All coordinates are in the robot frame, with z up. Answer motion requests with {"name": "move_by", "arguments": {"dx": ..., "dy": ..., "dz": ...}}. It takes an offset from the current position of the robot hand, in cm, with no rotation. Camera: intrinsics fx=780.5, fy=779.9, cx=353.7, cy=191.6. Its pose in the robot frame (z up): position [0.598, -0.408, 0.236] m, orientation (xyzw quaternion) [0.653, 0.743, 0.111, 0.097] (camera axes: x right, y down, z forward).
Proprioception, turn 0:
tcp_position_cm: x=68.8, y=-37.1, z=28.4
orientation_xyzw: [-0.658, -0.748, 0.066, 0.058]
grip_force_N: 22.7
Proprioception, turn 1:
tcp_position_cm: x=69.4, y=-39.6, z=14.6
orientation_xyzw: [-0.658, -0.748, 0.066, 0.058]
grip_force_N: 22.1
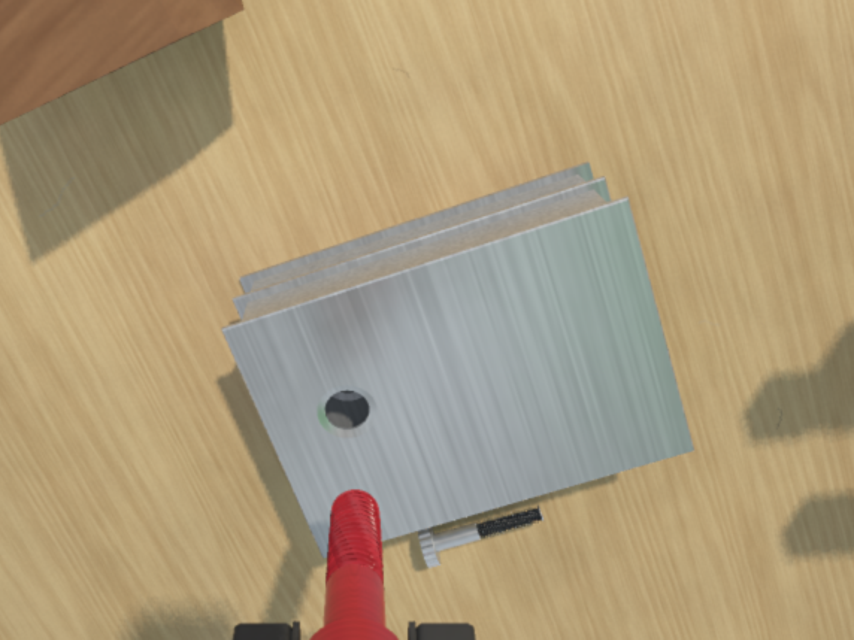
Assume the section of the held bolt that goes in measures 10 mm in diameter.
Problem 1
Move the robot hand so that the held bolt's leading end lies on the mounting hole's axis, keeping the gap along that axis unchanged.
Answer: {"name": "move_by", "arguments": {"dx": 0.0, "dy": -0.2, "dz": 0.0}}
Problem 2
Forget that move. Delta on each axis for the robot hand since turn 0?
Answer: x=0.6, y=-2.5, z=-13.8
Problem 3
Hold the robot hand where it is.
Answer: {"name": "move_by", "arguments": {"dx": 0.0, "dy": 0.0, "dz": 0.0}}
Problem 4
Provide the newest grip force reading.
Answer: 22.1 N
